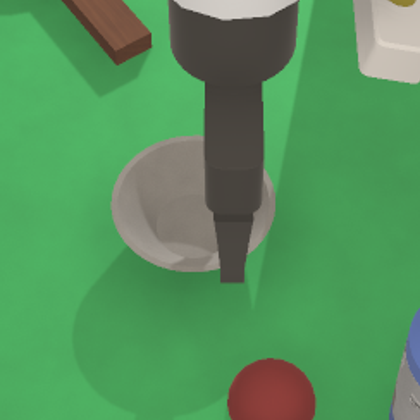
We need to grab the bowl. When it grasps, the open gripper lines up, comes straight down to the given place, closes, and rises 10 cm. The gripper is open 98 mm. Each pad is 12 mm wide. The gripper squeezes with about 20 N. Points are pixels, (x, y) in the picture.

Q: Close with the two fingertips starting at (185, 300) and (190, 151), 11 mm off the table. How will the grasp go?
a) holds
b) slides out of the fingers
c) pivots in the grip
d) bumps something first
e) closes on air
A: a
